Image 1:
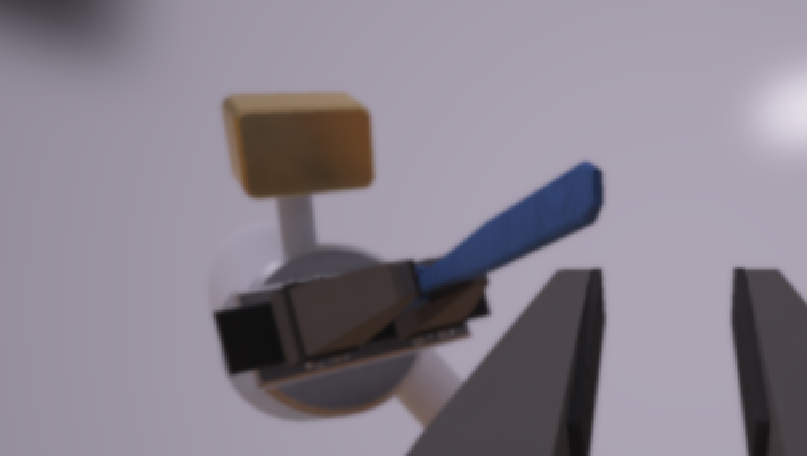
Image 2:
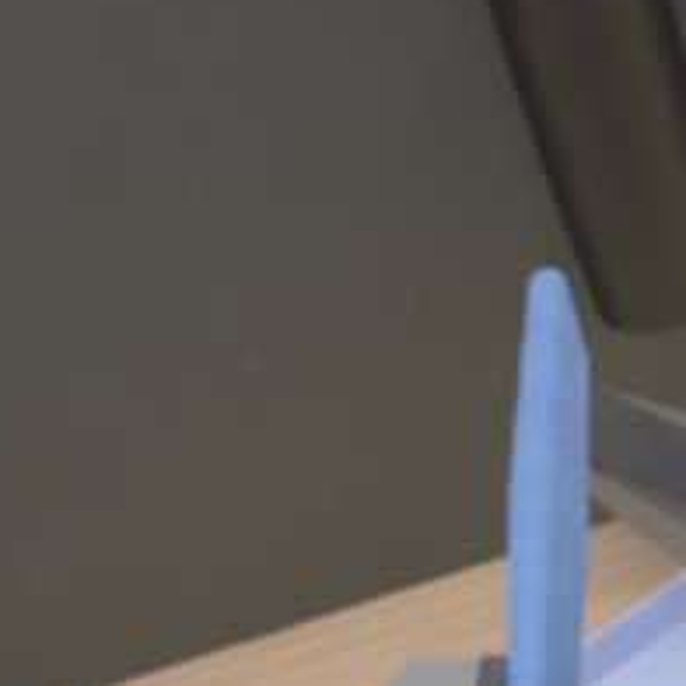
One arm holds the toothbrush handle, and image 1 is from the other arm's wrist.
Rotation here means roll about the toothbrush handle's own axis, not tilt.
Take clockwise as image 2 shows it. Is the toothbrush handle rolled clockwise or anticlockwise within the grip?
Anticlockwise

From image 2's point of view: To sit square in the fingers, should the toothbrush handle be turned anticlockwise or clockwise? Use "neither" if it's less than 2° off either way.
Clockwise

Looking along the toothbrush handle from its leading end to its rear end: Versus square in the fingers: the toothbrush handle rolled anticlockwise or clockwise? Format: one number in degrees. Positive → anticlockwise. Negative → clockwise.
-15

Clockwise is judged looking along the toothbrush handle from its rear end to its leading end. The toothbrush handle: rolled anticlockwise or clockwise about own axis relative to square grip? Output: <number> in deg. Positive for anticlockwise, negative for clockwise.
15
